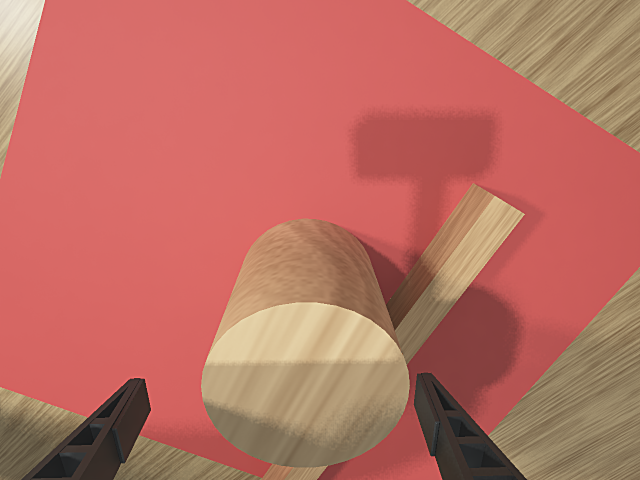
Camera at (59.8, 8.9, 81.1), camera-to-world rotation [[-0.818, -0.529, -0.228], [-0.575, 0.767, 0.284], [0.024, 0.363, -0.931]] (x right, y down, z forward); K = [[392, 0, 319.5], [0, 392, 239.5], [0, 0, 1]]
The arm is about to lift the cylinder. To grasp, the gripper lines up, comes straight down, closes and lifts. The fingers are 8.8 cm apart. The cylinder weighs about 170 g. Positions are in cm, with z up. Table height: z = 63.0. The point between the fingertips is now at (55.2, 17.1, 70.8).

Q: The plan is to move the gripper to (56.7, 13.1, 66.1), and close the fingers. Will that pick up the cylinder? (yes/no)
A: no
